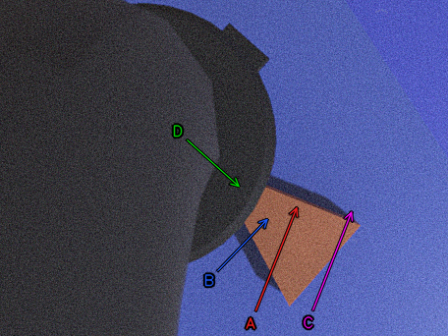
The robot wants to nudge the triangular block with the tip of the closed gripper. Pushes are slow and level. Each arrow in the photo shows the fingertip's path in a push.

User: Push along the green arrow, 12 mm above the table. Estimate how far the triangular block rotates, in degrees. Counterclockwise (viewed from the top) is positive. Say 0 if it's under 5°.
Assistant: 0
